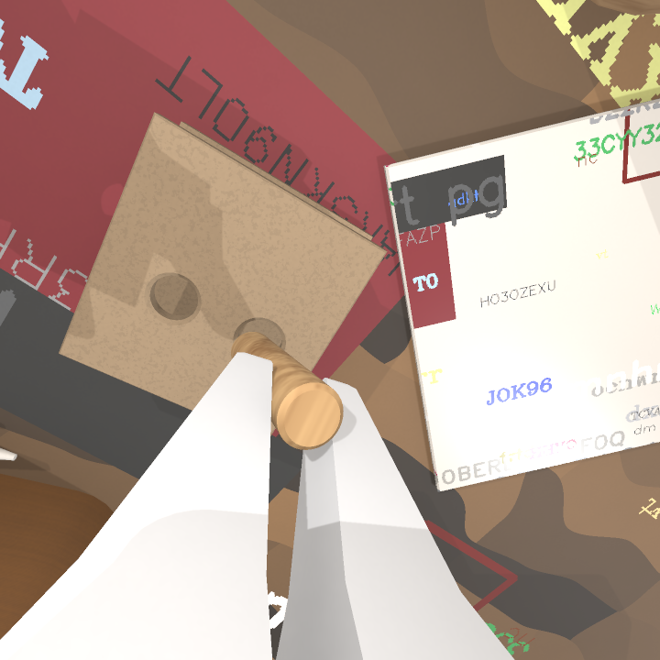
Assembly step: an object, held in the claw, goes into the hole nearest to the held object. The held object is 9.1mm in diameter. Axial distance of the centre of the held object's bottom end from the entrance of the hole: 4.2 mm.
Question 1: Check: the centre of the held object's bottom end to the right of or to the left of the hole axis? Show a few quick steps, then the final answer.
Tip at (251, 351), hole at (259, 342)
Gap along the axis ≈ 4.2 mm
Pushed straight in, it lands at (253, 343)
Its miss has a component of 5.6 px left
Scale that way ≈ 4.42 px/mm
Offset = 5.6 / 4.42 = 1.3 mm
Answer: Left
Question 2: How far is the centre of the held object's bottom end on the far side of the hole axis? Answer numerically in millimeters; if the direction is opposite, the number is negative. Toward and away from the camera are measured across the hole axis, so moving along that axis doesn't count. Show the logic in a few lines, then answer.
Tip at (251, 351), hole at (259, 342)
Gap along the axis ≈ 4.2 mm
Pushed straight in, it lands at (253, 343)
Its miss has a component of 2.8 px to the far side
Scale that way ≈ 3.98 px/mm
Offset = 2.8 / 3.98 = 0.7 mm
Answer: 0.7
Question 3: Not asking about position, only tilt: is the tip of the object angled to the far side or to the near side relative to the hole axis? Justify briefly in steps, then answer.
Tip at (251, 351)
30 mm back along its center line: (288, 391)
If it were straight, that would be at (230, 434)
The difference has a component of 45.6 px to the near side
At about 5.58 px/mm, that's 45.6 / 5.58 = 8.2 mm
Its tail end leans asin(8.2 / 30) = 16° that way, so its tip points to the far side
Answer: Far side
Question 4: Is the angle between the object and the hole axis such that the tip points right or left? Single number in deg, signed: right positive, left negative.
-14
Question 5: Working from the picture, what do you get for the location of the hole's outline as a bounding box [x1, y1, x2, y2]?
[237, 321, 281, 362]
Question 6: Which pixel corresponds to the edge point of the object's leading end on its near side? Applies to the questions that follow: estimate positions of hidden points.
(254, 334)
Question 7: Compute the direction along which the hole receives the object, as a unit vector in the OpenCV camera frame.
[-0.07, -0.37, 0.92]
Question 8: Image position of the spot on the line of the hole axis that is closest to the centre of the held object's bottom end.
(257, 349)
